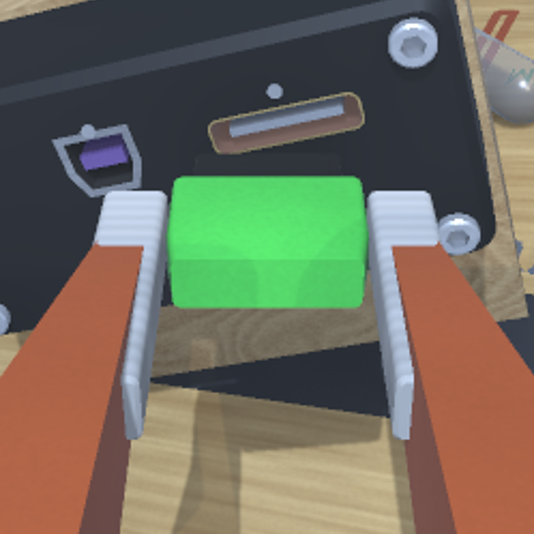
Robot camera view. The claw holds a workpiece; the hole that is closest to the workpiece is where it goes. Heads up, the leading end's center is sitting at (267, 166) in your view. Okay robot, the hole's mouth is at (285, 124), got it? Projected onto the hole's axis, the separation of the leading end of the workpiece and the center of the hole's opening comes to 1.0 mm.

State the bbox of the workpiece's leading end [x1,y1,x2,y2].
[195, 152, 340, 180]
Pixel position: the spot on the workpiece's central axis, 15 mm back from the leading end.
(267, 223)
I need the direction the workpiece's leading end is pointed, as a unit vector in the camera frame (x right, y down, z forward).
[0.00, -0.52, 0.85]
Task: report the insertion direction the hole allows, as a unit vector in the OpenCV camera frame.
[0.07, -0.60, 0.80]
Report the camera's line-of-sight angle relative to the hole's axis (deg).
31
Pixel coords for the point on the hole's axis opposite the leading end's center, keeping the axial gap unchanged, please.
(285, 128)
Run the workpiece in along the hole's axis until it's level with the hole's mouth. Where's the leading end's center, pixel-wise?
(268, 162)
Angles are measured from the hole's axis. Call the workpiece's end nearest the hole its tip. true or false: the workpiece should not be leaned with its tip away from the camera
true
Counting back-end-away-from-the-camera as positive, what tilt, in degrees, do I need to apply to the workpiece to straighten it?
6 degrees
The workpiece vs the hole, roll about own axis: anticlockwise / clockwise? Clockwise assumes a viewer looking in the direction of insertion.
clockwise
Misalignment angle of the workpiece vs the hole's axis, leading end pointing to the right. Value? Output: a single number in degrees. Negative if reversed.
-4
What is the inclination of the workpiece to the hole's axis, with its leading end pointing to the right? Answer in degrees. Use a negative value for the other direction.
-4
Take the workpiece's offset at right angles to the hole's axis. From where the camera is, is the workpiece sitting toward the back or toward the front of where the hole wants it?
back
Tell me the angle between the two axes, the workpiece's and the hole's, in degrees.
7
